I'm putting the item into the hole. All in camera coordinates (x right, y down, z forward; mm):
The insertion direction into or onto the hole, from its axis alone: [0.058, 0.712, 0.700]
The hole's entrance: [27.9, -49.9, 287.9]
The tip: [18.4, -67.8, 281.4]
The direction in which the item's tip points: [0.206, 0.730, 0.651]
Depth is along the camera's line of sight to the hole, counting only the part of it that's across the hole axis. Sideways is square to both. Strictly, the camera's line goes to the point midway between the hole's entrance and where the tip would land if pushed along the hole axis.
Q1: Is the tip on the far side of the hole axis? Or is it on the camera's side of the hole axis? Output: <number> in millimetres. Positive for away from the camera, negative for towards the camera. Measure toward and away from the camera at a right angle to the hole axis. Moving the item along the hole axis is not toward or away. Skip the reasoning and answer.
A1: 7.4
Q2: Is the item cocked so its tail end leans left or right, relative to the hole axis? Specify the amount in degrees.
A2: left, 8.7°
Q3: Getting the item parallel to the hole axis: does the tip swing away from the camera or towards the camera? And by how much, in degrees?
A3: away, 2.3°
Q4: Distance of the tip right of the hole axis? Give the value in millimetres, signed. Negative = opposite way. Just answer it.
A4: -8.9
